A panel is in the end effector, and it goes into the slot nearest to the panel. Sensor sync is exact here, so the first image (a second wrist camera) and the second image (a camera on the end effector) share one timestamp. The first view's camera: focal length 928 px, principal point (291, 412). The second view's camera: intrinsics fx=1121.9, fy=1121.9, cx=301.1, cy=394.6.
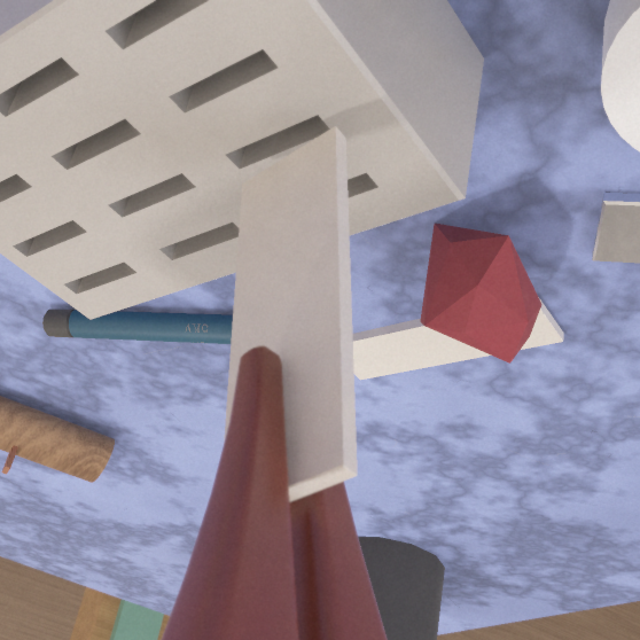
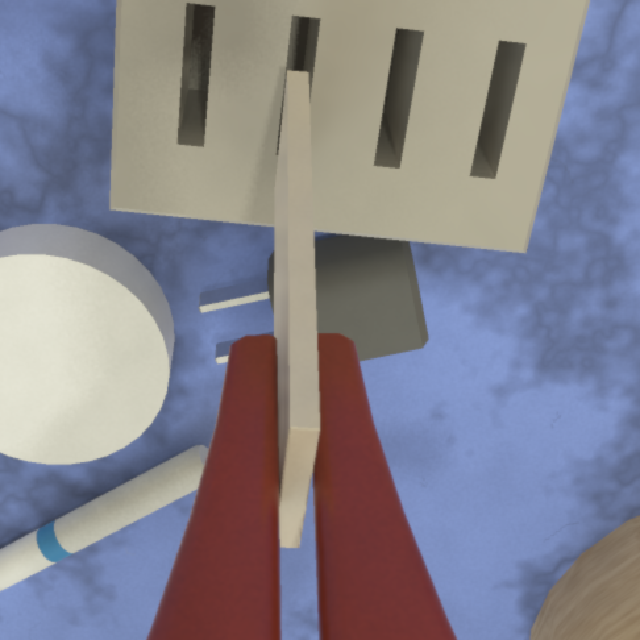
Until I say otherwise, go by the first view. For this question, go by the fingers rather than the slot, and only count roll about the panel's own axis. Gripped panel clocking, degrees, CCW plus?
-7°
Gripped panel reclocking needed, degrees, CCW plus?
+7°
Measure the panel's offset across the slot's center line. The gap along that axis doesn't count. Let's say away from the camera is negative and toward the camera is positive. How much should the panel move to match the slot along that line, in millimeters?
-3 mm
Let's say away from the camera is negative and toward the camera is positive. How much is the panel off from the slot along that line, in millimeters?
+3 mm
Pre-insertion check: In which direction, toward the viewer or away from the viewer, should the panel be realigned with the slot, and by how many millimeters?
Away from the viewer, 3 mm
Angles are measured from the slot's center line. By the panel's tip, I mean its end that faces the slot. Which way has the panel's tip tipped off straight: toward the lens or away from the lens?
Away from the lens, by 11°.
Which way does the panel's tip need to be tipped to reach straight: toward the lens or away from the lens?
Toward the lens, by 11°.
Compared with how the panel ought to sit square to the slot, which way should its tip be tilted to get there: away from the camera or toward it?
Toward it
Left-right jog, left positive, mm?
4 mm
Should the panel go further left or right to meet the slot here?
left
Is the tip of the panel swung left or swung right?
It's swung left.
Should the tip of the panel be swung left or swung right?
It should be swung right.
